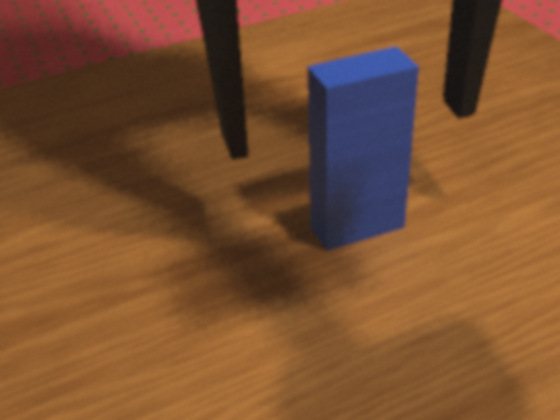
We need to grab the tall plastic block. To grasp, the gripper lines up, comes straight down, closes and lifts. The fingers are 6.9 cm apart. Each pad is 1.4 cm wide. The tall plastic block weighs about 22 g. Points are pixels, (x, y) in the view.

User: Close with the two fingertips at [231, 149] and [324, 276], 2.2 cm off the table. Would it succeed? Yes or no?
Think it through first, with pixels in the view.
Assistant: Way in: clear.
Between the pads: nothing. They close 1.0 cm to the side of it.
Answer: No
